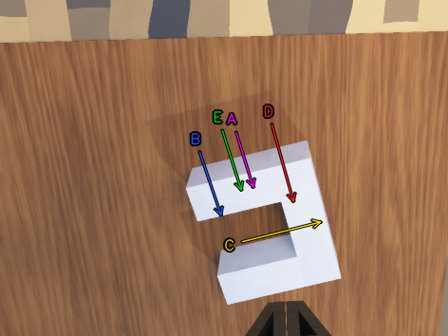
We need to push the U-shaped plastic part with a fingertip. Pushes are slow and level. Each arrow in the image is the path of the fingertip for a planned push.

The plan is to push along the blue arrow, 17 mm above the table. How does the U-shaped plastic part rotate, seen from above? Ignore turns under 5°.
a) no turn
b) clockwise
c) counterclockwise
c
